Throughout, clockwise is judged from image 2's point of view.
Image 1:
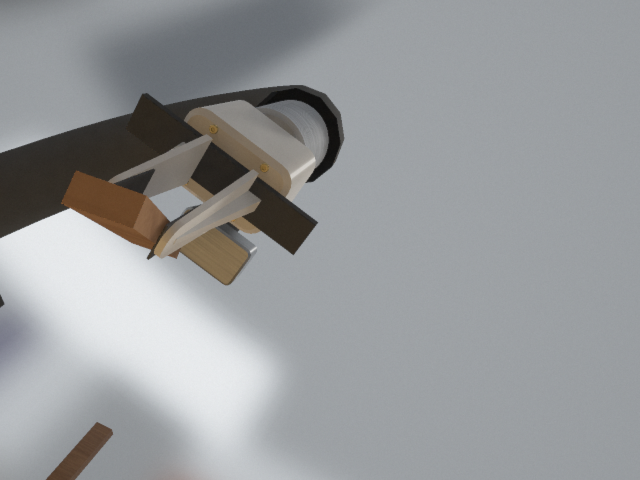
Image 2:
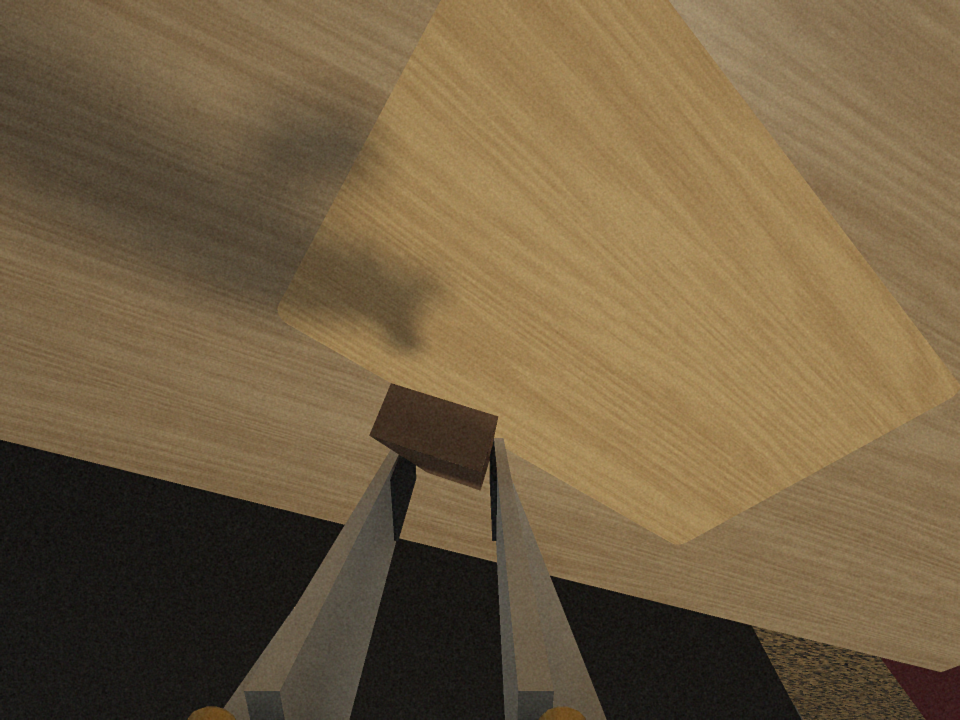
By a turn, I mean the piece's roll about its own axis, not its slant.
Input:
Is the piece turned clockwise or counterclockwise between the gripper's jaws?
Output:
Clockwise

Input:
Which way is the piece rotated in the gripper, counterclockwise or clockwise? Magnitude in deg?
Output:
18 degrees clockwise
